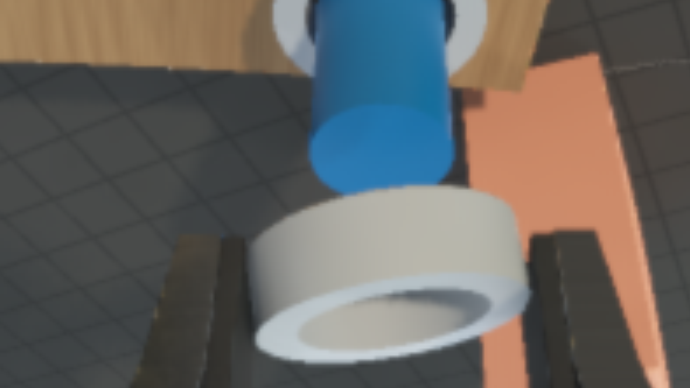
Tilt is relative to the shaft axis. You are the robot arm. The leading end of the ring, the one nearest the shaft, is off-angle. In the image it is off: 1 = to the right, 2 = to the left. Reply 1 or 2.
2
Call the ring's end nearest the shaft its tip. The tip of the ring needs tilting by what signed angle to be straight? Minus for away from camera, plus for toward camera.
-18°
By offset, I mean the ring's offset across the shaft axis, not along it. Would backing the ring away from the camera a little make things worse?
No
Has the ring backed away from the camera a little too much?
No
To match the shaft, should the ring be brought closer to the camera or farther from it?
Farther
